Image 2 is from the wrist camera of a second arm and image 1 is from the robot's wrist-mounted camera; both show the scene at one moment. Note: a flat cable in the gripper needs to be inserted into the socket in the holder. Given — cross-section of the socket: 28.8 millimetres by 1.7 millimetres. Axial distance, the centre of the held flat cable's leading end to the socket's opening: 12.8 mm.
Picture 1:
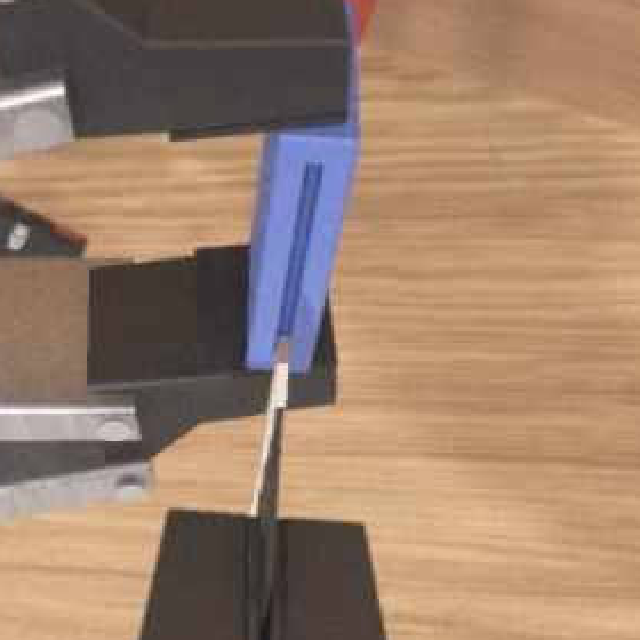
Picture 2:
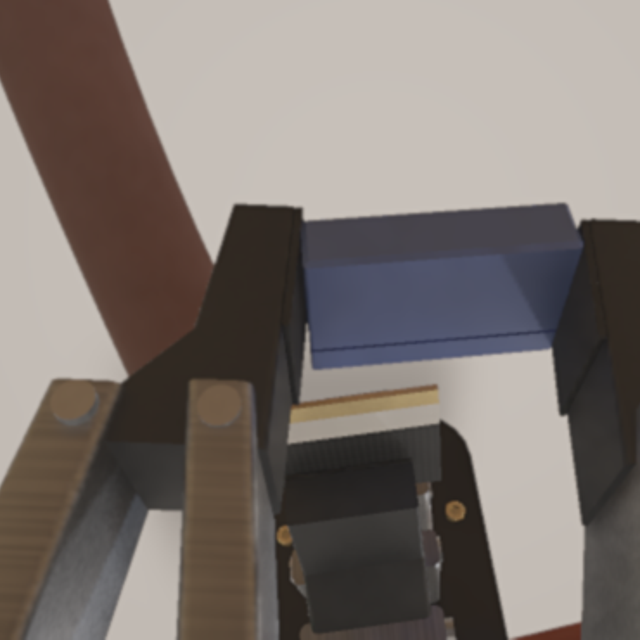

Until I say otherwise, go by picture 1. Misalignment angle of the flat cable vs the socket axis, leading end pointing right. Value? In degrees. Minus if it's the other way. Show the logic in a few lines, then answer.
Leading end at x=268, y=427
10 mm back along its center line: x=263, y=495
If it were straight, that would be at x=267, y=499
The difference has a component of 3.1 px left
At about 9.19 px/mm, that's 3.1 / 9.19 = 0.3 mm
Its rear end leans asin(0.3 / 10) = 2° that way, so its leading end points right
Final answer: +2
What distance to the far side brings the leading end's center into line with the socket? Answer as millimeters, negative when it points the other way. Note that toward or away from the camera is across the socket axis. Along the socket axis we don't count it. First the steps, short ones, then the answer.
Picture 1: leading end at x=268, y=427, socket at x=296, y=270
Picture 2: leading end at x=348, y=398, socket at x=428, y=338
Let g be the gap along the axis, d the offset away from picture 1's camera, and s the offset to the right in picture 1
s ≈ -2.8 mm
In picture 1 it looks 17.4 mm out along the axis: 0.7 g + 0.71 d + 0.01 s = 17.4
In picture 2 it looks -11.3 mm across the axis (right is positive): -0.99 d - 0.14 s = -11.3
Solving: g = 12.9 mm, d = 11.8 mm
Final answer: -11.8
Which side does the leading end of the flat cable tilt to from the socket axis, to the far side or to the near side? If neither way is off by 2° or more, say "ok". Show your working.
Leading end at x=268, y=427
10 mm back along its center line: x=263, y=495
If it were straight, that would be at x=267, y=499
The difference has a component of 4.4 px to the near side
At about 5.04 px/mm, that's 4.4 / 5.04 = 0.9 mm
Its rear end leans asin(0.9 / 10) = 5° that way, so its leading end points to the far side
Final answer: far side
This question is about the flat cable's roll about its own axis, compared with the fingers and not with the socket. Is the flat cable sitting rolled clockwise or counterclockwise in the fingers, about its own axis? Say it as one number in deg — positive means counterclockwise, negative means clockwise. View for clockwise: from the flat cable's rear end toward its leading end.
0
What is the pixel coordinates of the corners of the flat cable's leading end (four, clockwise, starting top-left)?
x=278, y=336, x=289, y=337, x=260, y=502, x=251, y=501
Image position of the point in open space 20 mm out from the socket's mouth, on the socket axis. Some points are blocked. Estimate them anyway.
x=295, y=413
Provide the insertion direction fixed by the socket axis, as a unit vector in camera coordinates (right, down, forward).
[0.07, -0.85, 0.52]
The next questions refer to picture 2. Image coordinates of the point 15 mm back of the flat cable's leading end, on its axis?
x=357, y=446
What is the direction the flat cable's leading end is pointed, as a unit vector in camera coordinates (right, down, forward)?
[-0.07, -0.69, -0.72]
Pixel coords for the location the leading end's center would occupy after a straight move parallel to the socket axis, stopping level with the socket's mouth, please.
x=348, y=353
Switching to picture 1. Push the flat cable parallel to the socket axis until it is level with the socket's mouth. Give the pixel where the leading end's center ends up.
x=270, y=342
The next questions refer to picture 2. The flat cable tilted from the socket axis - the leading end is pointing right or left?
left
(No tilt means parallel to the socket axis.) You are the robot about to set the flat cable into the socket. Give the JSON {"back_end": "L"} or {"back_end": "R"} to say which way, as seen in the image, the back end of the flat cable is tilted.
{"back_end": "R"}
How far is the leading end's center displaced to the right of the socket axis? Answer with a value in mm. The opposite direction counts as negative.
-11.7
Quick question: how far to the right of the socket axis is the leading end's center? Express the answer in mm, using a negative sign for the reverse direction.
-11.7
